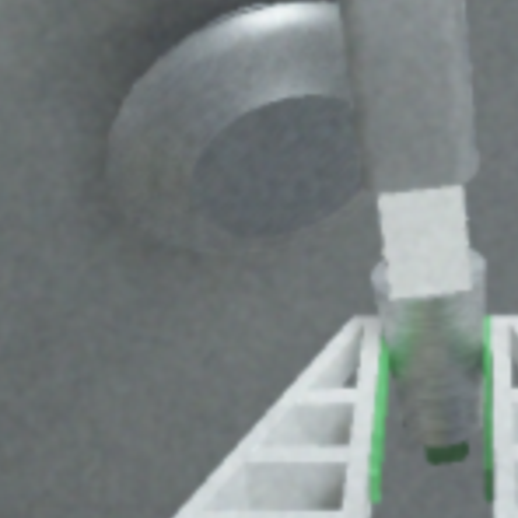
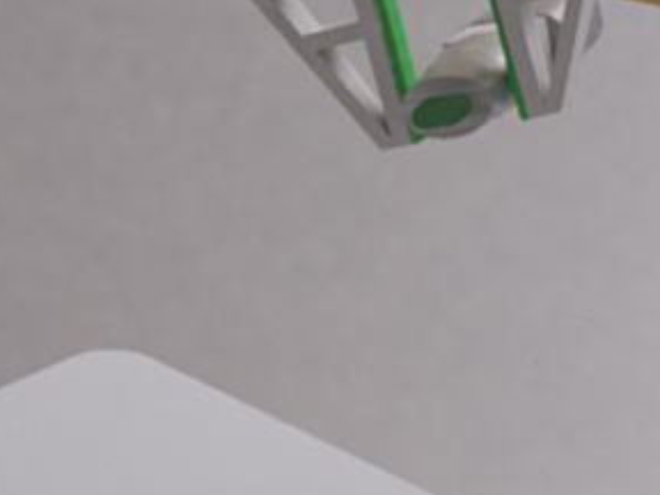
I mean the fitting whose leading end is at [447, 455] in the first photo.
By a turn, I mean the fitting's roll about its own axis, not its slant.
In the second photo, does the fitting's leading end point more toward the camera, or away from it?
toward
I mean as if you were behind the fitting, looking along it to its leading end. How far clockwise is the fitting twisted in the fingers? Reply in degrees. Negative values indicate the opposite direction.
-5
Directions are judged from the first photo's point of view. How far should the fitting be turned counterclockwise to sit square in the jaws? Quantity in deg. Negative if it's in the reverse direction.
-5
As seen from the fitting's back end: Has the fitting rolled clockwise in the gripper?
no
